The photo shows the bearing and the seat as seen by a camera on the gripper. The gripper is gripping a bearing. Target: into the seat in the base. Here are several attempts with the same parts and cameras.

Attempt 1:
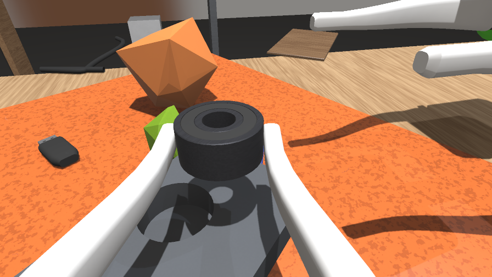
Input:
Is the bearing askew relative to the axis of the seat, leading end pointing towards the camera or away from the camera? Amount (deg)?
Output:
Towards, 1.8°
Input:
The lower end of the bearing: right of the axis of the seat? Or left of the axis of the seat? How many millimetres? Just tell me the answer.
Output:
Right, 22.2 mm
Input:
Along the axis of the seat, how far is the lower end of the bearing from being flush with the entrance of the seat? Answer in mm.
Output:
28.1 mm

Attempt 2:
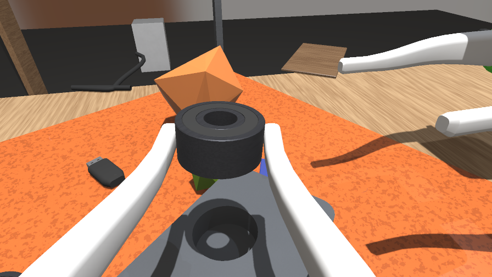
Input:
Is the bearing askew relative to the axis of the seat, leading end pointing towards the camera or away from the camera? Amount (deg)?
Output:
Towards, 4.3°
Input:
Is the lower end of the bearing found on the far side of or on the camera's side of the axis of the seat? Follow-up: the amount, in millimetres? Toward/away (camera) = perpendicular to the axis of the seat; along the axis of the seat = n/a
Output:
Camera's side, 3.8 mm
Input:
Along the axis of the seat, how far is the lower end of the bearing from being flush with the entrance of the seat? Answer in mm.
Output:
54.2 mm

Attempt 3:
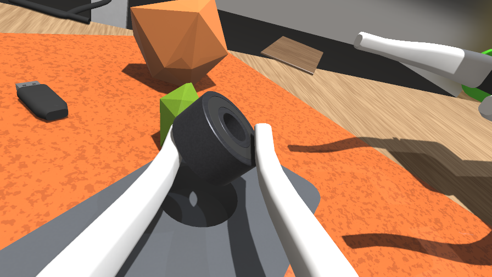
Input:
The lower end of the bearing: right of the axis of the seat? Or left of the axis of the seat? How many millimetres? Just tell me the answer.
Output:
Left, 2.3 mm
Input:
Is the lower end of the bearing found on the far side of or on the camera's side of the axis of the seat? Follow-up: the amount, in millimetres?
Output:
Far side, 6.0 mm
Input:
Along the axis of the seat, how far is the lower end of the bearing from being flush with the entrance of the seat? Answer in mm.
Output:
19.3 mm

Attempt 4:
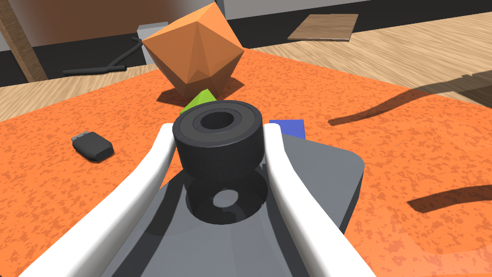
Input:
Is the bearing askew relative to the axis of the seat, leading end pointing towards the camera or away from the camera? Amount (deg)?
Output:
0.0°
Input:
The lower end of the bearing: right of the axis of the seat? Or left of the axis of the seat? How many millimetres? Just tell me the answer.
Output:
Right, 1.0 mm
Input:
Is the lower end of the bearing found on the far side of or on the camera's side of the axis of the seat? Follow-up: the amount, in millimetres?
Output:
Far side, 6.9 mm
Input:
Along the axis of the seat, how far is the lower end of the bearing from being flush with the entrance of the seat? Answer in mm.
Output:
14.5 mm
